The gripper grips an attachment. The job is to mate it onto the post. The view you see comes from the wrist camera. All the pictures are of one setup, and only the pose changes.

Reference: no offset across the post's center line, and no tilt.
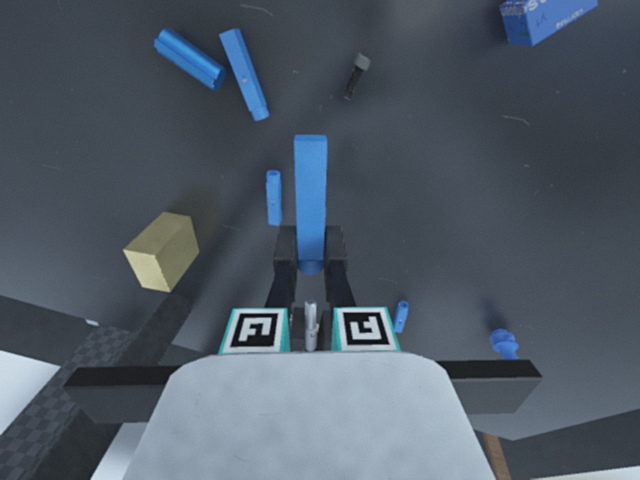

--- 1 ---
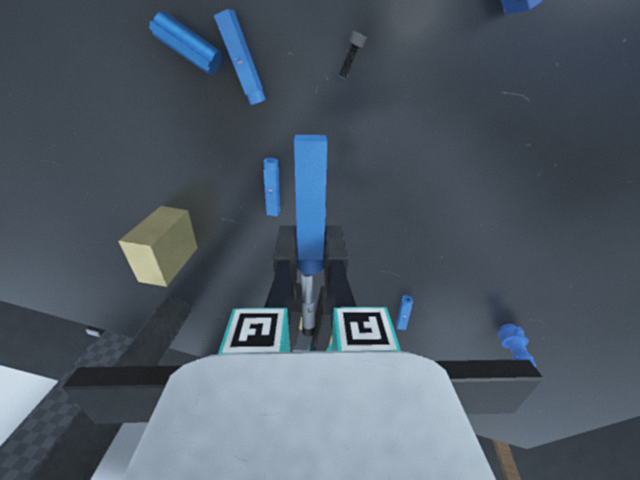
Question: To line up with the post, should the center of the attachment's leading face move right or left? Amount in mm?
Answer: Left, 2.0 mm
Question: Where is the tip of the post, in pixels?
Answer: [307, 271]
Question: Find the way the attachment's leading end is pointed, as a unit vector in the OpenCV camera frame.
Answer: [-0.02, 0.85, 0.53]
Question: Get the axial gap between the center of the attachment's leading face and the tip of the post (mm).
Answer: 6.1 mm

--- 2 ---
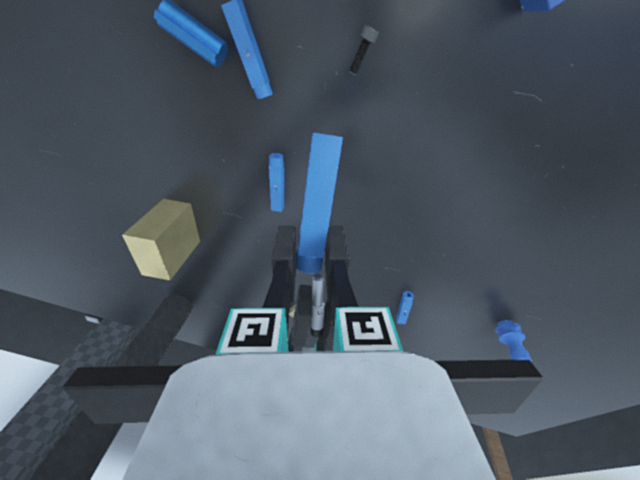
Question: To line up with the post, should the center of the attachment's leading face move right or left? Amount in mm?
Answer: Right, 5.4 mm
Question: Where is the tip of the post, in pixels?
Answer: [318, 275]
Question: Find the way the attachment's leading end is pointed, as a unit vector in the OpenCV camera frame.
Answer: [-0.14, 0.93, 0.34]
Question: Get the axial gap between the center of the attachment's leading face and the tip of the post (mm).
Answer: 9.7 mm

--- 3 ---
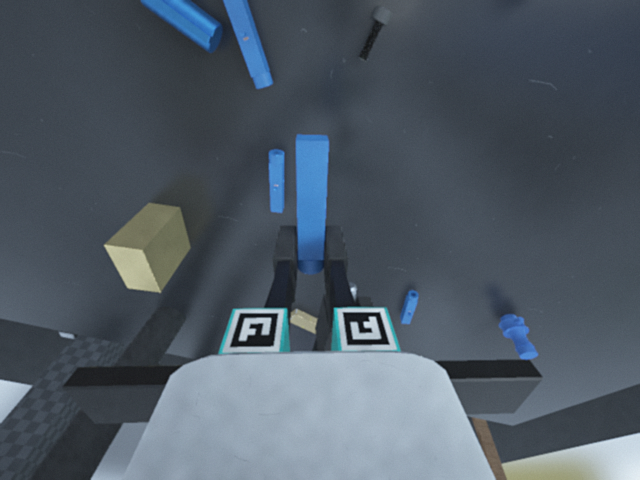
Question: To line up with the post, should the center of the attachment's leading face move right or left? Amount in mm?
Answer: Right, 20.6 mm
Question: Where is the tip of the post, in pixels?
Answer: [349, 285]
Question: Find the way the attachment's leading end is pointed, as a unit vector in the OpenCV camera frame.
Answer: [-0.03, 0.85, 0.52]
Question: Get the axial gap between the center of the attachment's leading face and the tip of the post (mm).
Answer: 0.2 mm

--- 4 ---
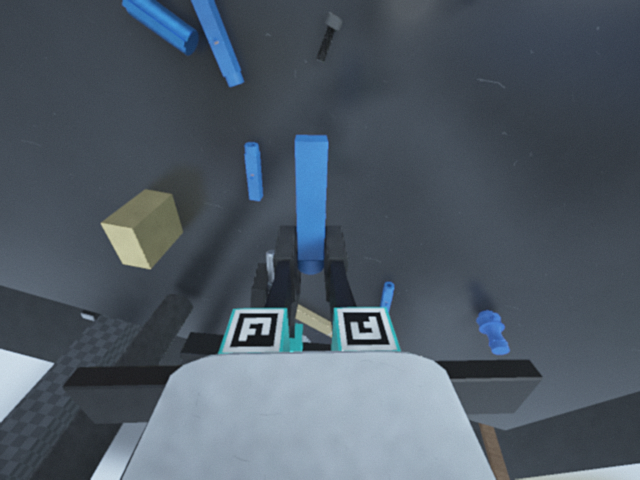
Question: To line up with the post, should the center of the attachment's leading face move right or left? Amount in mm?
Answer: Left, 21.2 mm
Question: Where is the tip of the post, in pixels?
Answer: [271, 251]
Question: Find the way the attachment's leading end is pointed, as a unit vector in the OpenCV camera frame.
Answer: [-0.02, 0.84, 0.54]
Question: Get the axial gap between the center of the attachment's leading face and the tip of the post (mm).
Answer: 0.2 mm

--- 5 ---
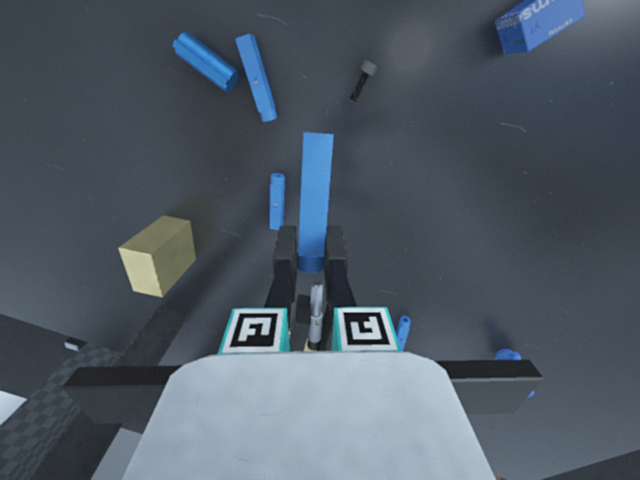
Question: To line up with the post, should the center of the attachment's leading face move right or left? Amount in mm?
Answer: Right, 4.4 mm
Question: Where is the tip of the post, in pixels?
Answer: [317, 283]
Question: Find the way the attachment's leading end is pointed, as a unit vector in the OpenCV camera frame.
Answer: [-0.07, 0.95, 0.32]
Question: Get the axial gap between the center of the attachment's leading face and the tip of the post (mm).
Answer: 12.4 mm

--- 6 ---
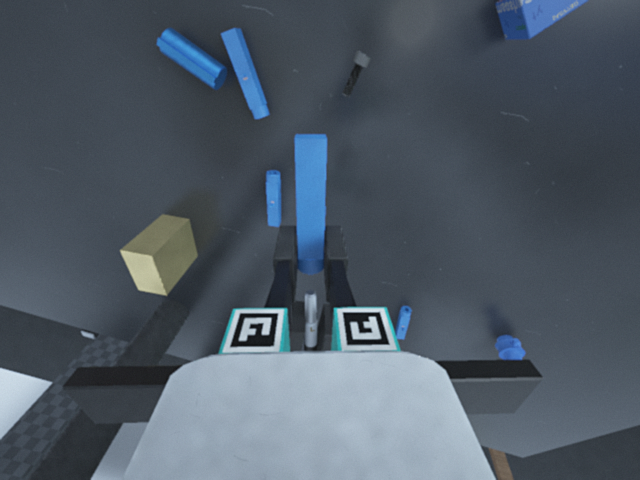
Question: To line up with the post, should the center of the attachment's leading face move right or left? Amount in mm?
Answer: 0.0 mm
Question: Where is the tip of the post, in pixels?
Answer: [310, 292]
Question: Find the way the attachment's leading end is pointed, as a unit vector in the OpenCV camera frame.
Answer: [-0.02, 0.87, 0.49]
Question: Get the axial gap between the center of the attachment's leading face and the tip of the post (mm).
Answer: 17.8 mm

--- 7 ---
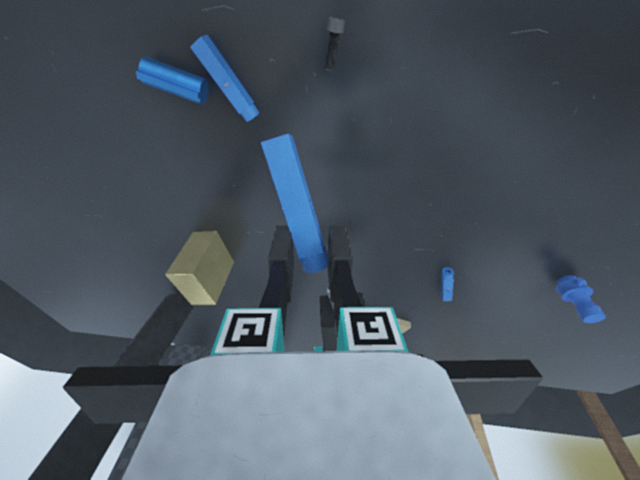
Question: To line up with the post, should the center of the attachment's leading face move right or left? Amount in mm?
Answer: Right, 4.3 mm
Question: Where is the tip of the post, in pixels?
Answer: [332, 287]
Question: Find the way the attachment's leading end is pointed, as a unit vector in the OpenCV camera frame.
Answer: [0.27, 0.92, 0.28]
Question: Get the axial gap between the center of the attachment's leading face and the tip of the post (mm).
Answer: 19.3 mm
